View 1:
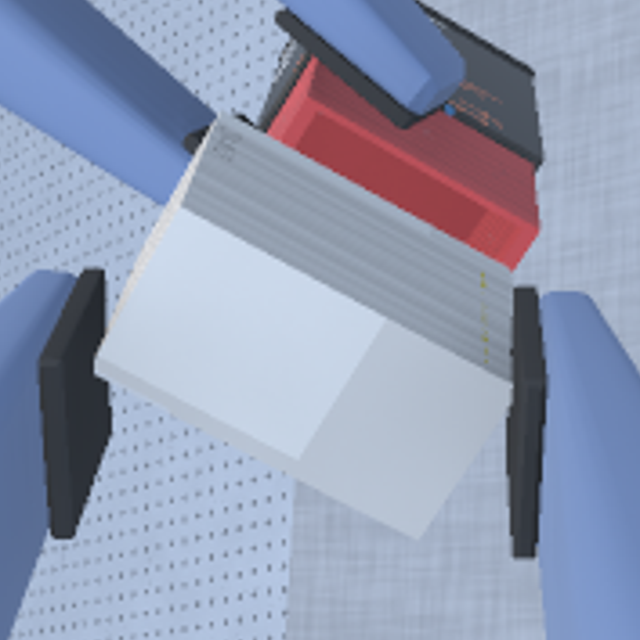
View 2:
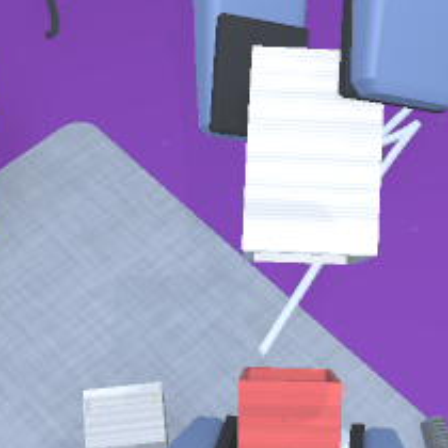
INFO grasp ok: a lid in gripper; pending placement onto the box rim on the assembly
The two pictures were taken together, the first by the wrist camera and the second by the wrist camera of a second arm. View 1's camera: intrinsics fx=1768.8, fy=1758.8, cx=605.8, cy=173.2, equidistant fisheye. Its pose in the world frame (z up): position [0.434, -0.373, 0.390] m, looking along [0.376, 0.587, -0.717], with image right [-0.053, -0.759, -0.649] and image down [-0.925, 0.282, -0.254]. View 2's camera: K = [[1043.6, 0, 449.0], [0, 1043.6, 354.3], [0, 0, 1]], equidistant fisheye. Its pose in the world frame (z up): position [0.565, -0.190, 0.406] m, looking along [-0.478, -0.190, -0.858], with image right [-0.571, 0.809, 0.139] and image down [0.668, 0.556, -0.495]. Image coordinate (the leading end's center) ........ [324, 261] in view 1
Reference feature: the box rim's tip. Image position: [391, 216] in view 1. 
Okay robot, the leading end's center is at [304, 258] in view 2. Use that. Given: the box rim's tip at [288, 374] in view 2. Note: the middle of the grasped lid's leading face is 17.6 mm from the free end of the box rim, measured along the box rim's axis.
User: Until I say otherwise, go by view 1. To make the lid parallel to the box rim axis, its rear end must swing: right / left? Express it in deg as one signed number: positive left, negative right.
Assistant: 0
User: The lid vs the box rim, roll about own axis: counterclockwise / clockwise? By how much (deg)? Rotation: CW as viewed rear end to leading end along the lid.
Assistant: counterclockwise, 1°
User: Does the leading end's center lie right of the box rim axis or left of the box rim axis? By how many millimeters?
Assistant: left, 6.4 mm
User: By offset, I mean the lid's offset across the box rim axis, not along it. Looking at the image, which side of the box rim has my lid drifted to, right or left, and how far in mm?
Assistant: Left, 6.4 mm
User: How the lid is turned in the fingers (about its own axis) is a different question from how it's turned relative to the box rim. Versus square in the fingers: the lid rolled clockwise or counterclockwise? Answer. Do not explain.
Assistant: clockwise
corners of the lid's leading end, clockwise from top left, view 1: [221, 108], [511, 268], [422, 404], [139, 253]
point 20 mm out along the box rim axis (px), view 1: [384, 286]
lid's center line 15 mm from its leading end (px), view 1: [313, 321]
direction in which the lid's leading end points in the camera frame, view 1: [-0.08, -0.33, 0.94]
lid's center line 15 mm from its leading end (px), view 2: [308, 158]
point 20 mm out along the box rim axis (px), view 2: [292, 244]
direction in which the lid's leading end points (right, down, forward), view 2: [-0.03, 1.00, 0.05]
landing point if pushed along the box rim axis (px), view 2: [300, 377]
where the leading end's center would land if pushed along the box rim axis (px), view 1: [335, 201]
